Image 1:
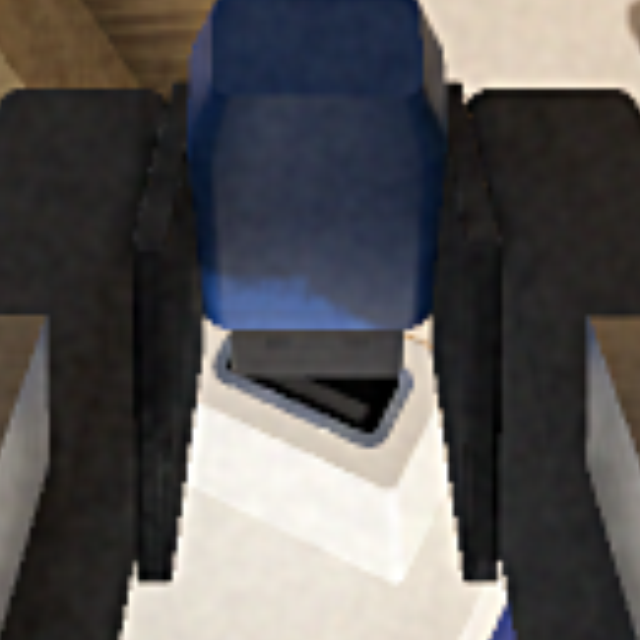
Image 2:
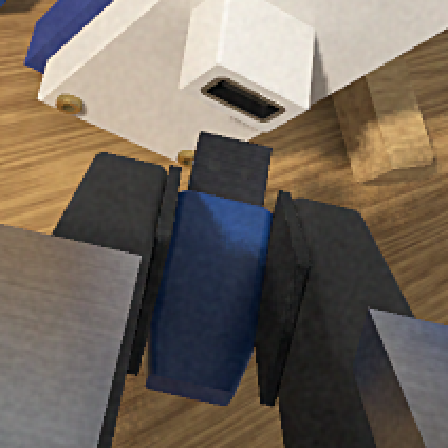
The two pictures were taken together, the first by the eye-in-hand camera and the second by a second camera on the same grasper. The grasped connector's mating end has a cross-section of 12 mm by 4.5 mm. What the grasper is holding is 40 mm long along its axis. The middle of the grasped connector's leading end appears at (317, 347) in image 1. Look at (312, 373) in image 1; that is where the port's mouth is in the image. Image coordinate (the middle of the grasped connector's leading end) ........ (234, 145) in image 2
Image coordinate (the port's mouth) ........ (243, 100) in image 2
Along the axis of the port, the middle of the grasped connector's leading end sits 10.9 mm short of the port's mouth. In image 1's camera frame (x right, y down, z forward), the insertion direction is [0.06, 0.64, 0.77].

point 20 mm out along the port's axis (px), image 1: (297, 245)
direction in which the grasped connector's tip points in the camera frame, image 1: [0.01, 0.63, 0.78]
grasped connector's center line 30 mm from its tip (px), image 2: (201, 322)
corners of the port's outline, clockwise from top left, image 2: (204, 91), (222, 79), (281, 109), (262, 119)
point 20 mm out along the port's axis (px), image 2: (229, 205)
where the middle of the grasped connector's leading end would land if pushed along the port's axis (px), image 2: (241, 89)
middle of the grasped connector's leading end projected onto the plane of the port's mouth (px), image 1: (324, 413)
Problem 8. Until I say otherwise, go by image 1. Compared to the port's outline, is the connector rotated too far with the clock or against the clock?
against
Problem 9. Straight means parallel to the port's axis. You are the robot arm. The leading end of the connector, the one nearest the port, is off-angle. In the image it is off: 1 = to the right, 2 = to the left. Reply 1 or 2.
2
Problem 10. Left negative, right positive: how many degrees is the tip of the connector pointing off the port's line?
-3°
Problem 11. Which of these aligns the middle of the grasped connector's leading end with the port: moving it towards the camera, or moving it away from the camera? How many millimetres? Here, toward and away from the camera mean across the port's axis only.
away, 3.3 mm
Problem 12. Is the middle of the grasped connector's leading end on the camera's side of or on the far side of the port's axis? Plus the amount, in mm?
camera's side, 3.3 mm
